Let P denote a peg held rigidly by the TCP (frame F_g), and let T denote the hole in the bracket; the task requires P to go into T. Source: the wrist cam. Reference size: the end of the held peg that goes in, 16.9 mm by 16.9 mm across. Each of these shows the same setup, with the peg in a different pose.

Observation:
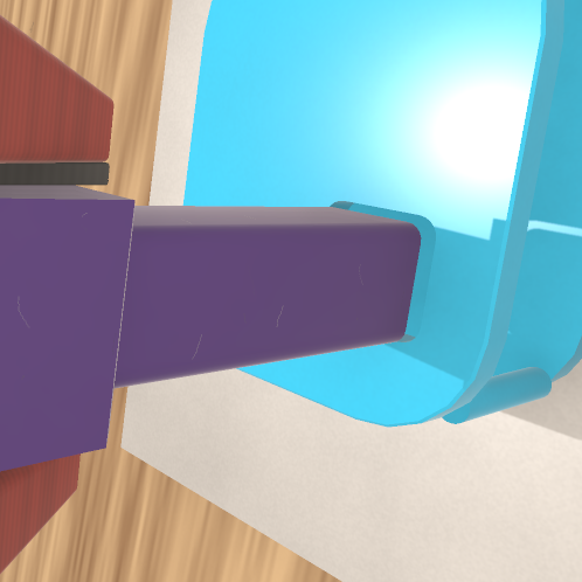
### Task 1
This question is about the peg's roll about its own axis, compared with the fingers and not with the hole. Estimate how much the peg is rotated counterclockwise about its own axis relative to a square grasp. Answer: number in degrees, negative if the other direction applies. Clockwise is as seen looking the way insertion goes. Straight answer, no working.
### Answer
-1
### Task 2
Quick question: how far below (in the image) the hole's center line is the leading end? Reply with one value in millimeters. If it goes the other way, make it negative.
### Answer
0.3
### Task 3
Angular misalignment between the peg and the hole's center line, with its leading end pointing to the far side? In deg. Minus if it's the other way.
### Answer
0
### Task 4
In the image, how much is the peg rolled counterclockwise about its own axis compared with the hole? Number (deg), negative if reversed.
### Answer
0
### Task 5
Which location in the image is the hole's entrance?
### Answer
[370, 269]

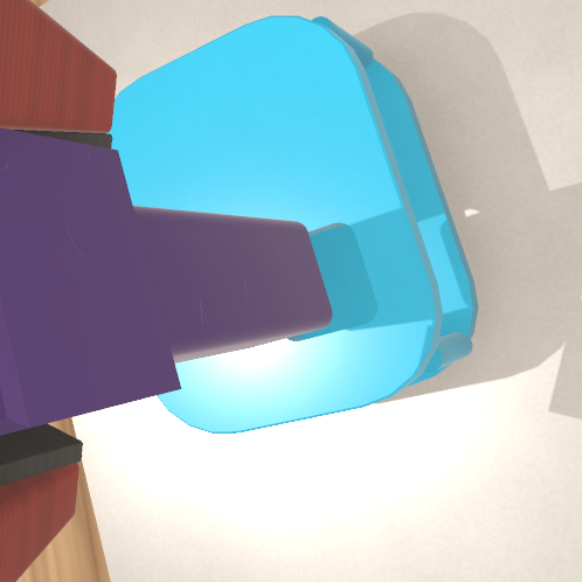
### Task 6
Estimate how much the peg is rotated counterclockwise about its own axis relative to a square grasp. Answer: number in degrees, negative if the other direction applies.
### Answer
28
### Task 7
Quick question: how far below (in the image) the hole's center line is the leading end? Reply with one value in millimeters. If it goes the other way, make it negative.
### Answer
0.0
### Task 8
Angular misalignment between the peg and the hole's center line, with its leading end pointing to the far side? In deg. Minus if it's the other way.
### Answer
0
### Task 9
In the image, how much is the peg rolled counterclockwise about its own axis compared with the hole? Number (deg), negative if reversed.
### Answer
0
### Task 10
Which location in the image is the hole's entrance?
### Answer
[316, 282]

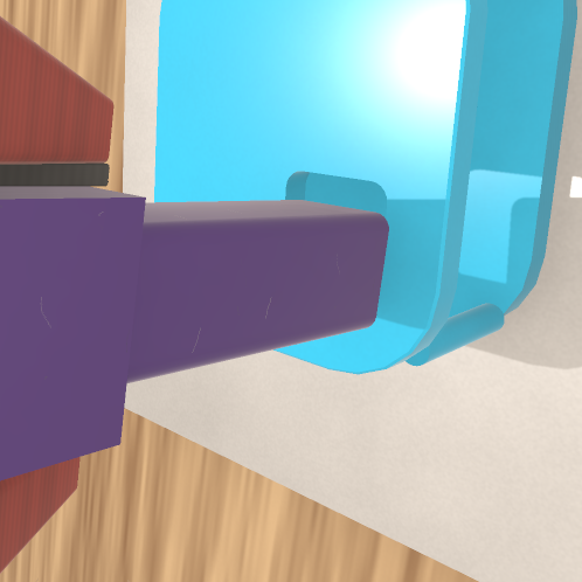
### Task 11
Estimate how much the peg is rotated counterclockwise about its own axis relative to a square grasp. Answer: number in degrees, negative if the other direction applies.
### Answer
0
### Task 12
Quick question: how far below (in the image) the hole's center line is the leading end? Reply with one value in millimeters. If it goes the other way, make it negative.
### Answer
4.2
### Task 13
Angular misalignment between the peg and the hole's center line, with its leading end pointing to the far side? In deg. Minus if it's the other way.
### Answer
5
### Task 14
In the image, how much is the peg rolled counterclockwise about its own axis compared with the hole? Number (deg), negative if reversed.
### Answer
0
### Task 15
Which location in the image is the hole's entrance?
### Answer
[330, 232]

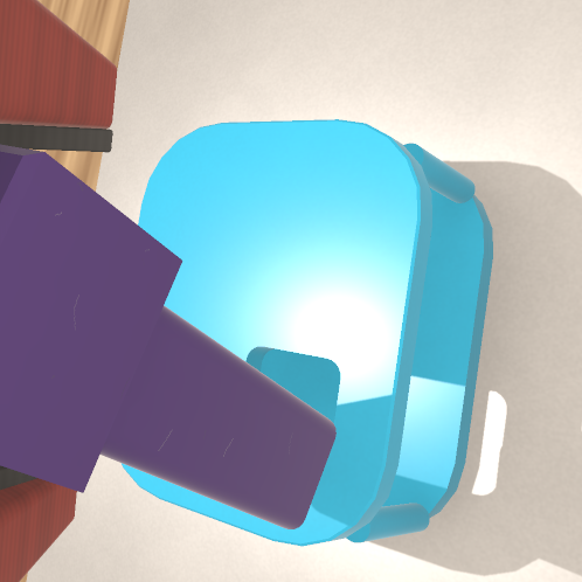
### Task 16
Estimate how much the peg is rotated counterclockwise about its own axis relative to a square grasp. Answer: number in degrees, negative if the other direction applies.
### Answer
-1
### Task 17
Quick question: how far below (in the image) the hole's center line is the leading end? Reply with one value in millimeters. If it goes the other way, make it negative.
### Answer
8.1
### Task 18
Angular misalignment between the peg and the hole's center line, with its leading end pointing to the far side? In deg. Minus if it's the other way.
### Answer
6
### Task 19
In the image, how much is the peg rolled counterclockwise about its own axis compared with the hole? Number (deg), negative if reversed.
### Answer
-6
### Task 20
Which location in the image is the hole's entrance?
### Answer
[285, 404]

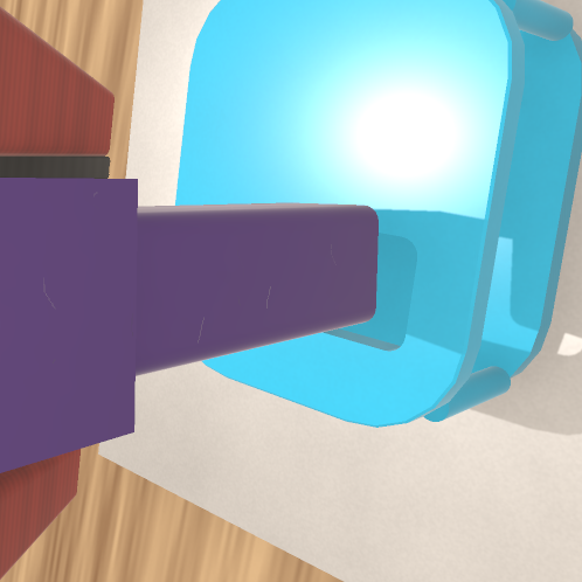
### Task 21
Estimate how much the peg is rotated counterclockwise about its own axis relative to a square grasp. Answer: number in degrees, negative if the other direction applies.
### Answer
7
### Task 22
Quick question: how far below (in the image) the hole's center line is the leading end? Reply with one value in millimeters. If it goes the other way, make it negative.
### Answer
-4.5
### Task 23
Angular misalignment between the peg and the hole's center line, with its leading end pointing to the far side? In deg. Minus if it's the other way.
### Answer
1
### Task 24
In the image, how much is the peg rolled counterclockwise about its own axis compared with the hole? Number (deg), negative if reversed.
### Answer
7
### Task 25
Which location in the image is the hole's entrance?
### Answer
[357, 285]

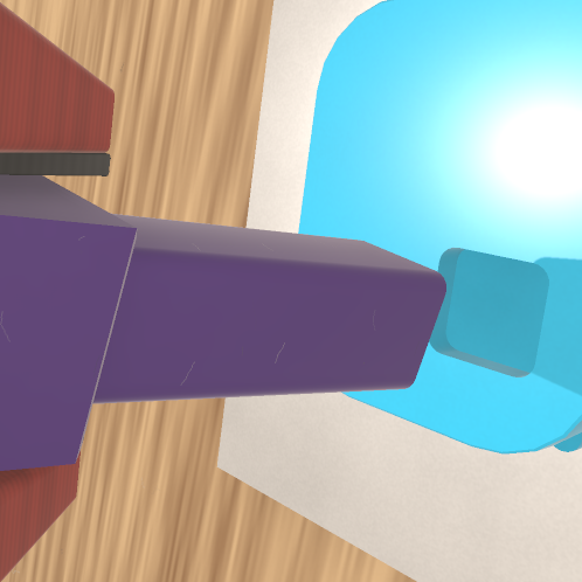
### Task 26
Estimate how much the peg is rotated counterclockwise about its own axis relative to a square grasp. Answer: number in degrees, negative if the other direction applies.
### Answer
-8
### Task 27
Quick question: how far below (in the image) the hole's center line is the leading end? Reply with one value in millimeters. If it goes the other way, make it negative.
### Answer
-1.5
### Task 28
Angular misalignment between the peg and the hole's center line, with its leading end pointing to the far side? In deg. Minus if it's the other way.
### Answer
0
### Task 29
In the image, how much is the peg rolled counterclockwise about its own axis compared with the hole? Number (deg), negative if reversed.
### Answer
-8
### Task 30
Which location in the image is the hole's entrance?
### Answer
[484, 310]

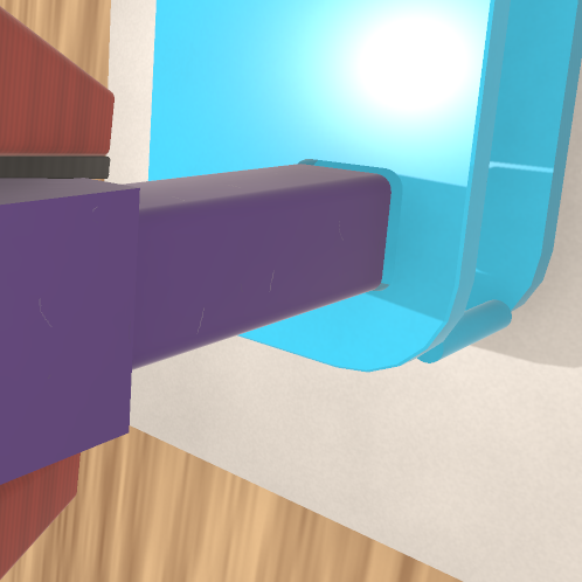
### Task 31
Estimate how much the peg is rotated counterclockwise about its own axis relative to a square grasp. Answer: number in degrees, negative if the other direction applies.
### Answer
0
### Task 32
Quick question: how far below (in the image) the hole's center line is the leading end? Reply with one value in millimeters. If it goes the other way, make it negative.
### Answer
0.1
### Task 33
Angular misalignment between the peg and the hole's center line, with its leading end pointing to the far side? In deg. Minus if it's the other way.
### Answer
0
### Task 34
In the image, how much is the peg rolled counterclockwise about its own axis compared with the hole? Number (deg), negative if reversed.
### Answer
0
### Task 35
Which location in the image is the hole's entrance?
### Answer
[340, 223]

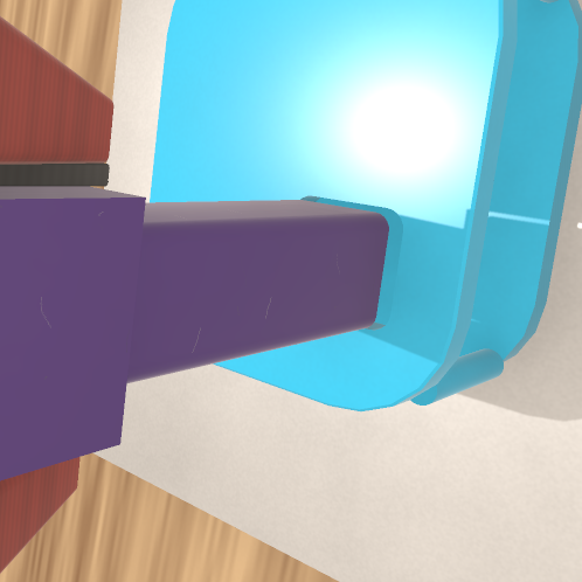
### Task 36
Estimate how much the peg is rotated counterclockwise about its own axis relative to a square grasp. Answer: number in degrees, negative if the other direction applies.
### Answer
0
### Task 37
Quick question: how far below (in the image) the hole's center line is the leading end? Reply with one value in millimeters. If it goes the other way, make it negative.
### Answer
0.0
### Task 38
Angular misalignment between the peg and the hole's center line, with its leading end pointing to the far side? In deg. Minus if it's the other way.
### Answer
0
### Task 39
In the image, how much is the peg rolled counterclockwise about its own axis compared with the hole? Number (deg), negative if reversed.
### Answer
0
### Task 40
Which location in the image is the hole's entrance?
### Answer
[339, 261]
